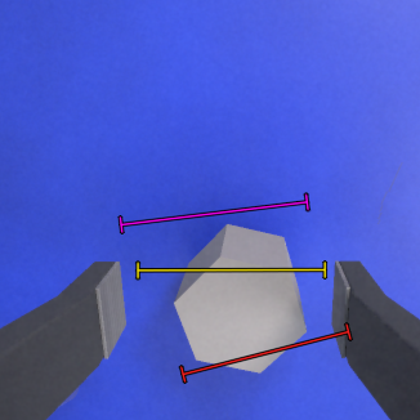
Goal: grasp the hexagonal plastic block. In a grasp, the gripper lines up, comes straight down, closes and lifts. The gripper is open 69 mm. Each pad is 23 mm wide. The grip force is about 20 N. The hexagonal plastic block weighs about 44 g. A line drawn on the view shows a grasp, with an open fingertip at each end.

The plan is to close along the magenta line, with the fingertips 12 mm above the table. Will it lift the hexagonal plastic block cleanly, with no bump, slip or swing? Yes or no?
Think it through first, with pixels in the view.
Open fingertips: (121, 224) and (307, 202)
Way in: clear.
The fingers overlap it by 23 mm from their tips.
They only catch its edge, so the first finger pushes it aside.
Answer: No
